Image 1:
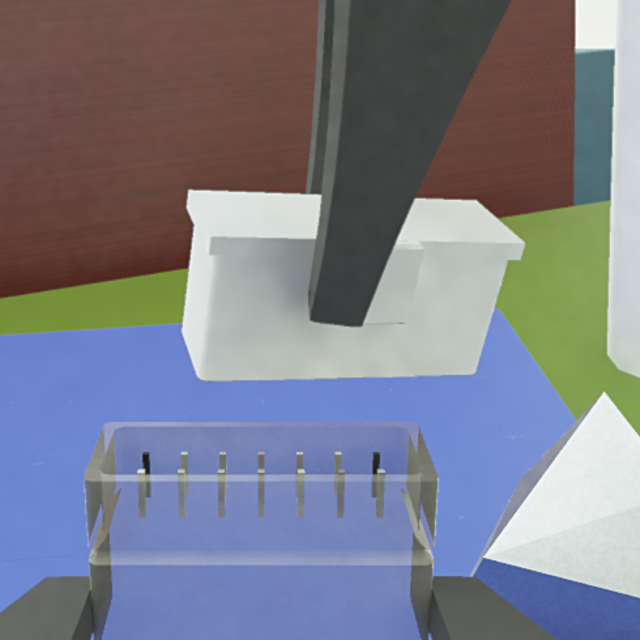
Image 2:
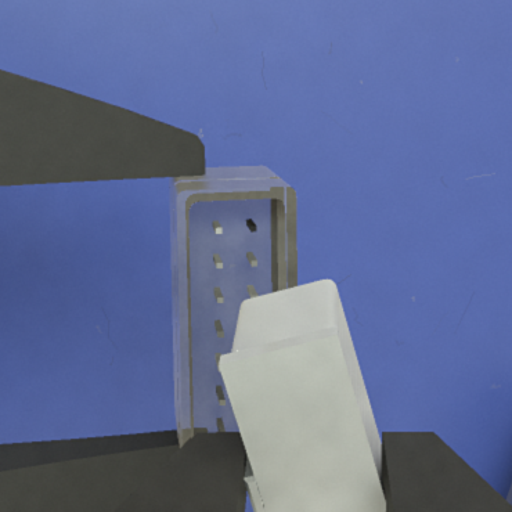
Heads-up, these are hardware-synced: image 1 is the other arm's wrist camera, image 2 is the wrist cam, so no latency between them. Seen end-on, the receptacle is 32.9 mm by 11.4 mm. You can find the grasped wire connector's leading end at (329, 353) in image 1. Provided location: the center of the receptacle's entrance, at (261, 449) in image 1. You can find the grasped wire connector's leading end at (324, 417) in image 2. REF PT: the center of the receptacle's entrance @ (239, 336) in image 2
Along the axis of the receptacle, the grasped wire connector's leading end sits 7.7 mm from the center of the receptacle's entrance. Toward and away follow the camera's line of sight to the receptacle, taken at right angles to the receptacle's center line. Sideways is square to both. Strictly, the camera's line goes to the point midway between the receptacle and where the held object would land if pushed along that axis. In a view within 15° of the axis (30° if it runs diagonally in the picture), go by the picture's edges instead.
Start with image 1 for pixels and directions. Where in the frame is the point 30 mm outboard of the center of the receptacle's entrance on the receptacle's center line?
(261, 168)

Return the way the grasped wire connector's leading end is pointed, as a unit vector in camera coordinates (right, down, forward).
[-0.14, 0.88, 0.45]

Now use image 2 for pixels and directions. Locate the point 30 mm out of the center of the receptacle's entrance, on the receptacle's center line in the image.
(277, 433)

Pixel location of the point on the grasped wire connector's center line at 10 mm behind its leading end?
(325, 466)

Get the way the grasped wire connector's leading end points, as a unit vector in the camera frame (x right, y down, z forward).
[-0.02, -0.23, 0.97]

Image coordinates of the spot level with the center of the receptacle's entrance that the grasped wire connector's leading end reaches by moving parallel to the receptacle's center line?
(311, 394)

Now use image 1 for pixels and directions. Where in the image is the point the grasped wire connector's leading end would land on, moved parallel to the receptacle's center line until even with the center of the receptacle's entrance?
(327, 415)

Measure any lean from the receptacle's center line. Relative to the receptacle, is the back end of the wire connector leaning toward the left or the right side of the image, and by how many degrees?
Toward the right side, 8 degrees

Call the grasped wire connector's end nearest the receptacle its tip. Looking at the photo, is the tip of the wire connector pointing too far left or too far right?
It's pointing too far left.

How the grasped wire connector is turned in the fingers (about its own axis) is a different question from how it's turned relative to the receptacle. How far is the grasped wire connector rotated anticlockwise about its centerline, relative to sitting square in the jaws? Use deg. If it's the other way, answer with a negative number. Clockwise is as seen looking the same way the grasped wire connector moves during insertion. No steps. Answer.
15

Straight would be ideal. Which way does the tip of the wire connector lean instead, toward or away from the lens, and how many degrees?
Away from the lens, 11°

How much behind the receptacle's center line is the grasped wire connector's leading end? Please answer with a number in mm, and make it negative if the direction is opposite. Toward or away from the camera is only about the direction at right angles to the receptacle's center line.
8.9

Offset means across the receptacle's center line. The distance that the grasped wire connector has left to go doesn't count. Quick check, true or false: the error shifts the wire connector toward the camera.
False

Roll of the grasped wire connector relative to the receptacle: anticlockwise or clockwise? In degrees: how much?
15° anticlockwise

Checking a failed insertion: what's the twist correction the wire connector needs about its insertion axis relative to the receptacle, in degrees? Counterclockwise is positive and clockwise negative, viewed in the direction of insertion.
-15°
